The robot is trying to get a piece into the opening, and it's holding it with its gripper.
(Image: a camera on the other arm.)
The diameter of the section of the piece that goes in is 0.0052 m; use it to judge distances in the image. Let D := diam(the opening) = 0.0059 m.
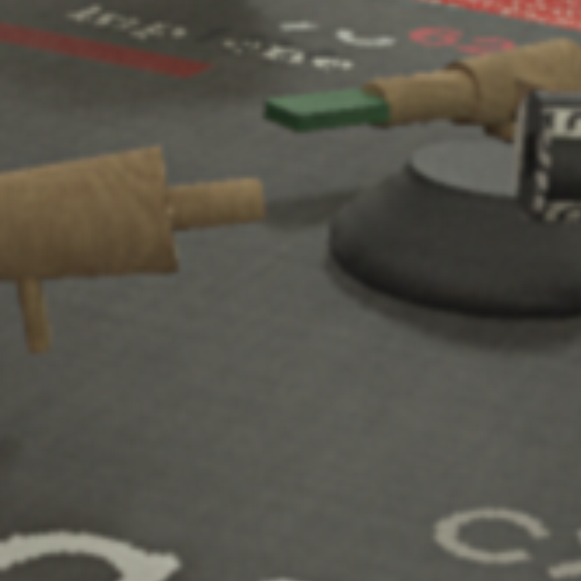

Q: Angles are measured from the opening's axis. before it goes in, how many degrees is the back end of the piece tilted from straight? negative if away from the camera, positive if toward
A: -8°
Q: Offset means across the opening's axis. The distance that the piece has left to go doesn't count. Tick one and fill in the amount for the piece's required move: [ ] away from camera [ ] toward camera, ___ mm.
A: Toward camera, 15.1 mm
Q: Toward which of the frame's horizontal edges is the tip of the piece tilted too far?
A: Toward the top edge
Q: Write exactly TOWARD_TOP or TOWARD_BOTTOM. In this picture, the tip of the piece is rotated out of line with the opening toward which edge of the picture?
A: TOWARD_TOP
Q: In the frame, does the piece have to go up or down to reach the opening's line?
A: It has to go up in the frame.
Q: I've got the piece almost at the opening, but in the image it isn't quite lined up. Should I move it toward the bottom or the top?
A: top
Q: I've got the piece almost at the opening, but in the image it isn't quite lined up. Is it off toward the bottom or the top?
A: bottom
